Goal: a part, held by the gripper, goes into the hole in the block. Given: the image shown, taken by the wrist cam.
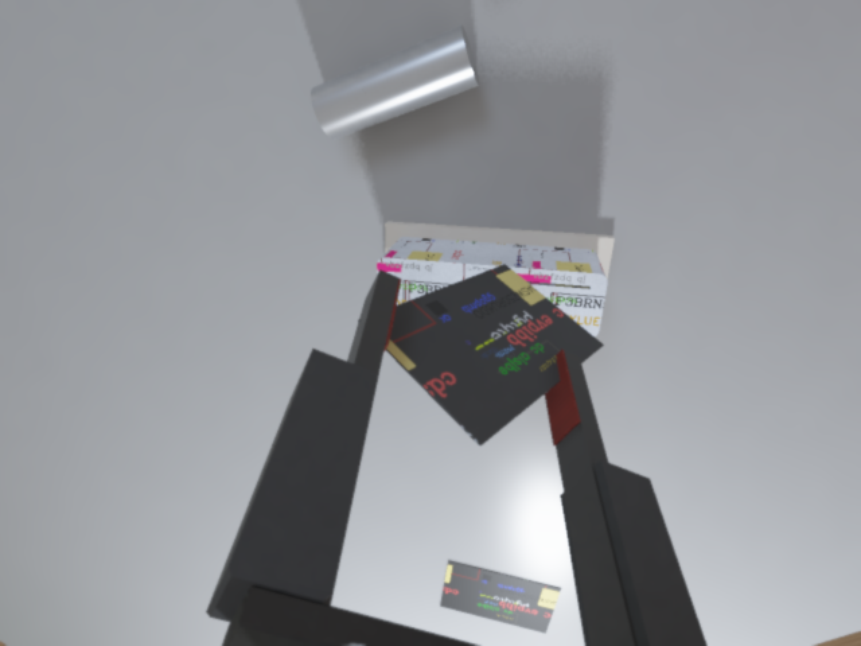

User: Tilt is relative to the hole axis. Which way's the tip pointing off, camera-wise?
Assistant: Away from the camera.
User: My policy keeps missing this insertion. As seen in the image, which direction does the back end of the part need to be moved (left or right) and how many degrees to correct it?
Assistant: Right, 29 degrees
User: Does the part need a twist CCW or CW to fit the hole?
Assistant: It needs a 25° twist CCW.
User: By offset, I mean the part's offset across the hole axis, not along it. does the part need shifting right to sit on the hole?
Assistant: no
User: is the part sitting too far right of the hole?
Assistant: yes
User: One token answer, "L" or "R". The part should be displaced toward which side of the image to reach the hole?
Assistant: L
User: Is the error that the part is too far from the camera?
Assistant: Yes
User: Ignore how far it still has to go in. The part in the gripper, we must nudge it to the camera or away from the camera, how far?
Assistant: To the camera, 1 mm.
